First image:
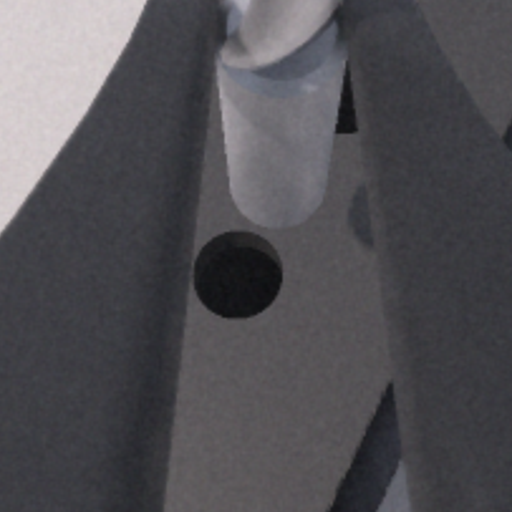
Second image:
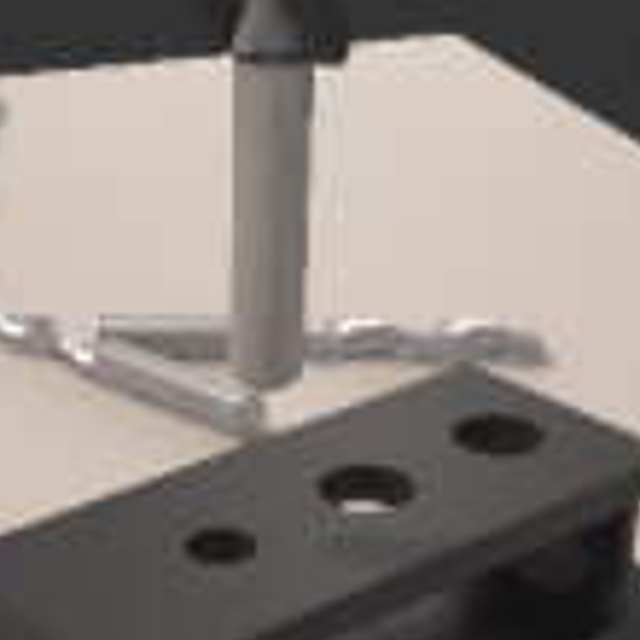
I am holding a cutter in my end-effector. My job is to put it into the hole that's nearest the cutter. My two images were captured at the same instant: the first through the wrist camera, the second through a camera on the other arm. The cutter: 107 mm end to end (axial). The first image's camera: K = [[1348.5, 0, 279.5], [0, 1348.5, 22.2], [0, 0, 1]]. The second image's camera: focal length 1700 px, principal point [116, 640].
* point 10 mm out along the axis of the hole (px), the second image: [221, 489]
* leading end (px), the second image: [266, 376]
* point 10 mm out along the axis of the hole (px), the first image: [232, 252]
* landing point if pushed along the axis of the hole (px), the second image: [263, 547]

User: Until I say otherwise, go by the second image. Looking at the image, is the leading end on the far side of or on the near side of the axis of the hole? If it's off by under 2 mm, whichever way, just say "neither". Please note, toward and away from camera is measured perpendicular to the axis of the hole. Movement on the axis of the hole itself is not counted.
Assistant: neither
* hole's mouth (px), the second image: [221, 546]
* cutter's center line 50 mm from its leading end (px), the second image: [274, 31]
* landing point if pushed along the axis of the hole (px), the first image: [286, 257]
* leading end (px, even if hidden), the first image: [277, 183]
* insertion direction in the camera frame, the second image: [0.03, 0.84, 0.54]
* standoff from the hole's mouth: 28.6 mm
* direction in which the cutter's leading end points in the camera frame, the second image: [0.03, 0.78, 0.62]

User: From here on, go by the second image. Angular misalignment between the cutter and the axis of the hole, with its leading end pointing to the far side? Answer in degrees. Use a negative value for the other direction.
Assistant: 6

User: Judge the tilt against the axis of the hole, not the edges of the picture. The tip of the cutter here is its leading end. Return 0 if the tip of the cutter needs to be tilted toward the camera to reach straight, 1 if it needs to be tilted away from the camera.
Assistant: 0
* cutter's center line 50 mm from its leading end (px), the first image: [281, 20]
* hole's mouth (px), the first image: [237, 274]
